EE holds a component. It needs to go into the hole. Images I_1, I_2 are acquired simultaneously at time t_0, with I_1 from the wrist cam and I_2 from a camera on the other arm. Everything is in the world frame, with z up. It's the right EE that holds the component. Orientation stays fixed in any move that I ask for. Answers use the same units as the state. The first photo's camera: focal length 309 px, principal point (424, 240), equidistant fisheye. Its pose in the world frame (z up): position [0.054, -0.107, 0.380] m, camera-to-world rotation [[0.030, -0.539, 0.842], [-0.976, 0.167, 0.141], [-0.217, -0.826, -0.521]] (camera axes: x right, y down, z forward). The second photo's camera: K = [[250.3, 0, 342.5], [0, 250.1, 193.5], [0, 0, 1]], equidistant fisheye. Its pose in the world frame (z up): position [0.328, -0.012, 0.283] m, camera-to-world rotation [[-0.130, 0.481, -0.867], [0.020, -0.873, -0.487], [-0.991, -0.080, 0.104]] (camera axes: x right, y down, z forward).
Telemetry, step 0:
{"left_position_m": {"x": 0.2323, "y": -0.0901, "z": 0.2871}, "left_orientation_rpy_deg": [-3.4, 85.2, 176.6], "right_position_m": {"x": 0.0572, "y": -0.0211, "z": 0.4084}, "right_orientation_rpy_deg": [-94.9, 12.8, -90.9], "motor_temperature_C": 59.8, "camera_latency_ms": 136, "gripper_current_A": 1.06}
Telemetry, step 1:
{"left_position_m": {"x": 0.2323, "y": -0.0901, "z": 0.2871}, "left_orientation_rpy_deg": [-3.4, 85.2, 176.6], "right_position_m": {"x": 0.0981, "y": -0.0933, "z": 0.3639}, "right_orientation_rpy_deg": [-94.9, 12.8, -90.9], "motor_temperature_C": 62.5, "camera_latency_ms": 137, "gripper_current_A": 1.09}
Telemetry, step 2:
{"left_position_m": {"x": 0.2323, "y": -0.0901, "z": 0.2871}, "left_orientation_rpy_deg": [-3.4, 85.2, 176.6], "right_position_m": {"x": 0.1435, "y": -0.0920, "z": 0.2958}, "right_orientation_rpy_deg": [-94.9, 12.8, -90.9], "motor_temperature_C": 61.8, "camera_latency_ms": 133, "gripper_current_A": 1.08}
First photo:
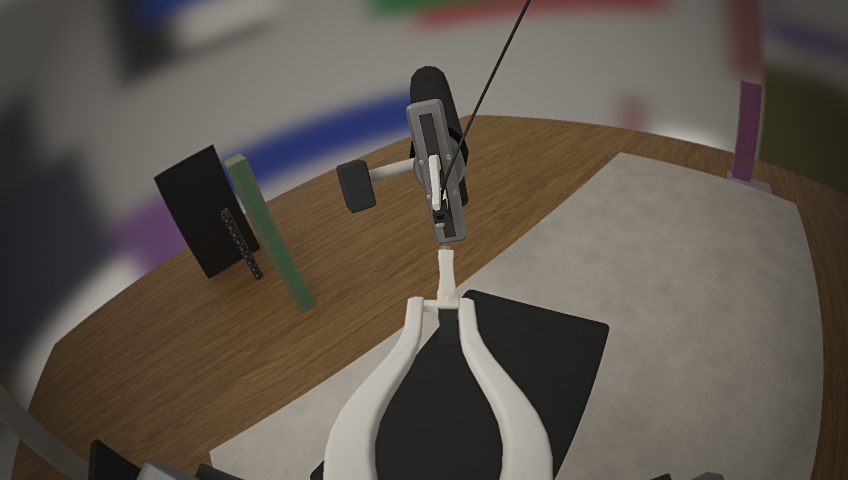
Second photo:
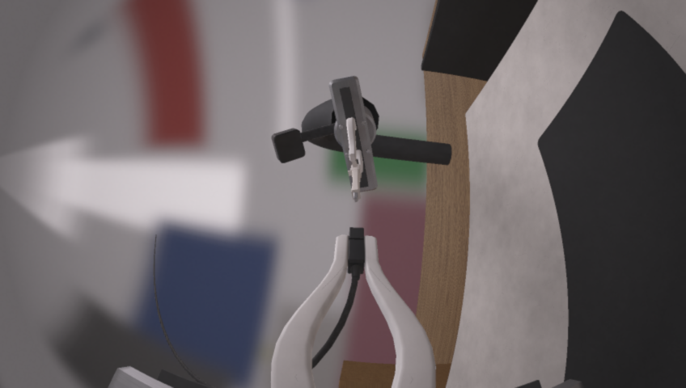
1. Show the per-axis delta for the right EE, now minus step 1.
{"x": 0.0454, "y": 0.0013, "z": -0.0681}
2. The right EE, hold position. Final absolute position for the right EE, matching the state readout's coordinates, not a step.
{"x": 0.1435, "y": -0.0920, "z": 0.2958}
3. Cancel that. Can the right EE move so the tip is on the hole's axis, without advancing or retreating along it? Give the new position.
{"x": 0.1435, "y": -0.0891, "z": 0.2956}
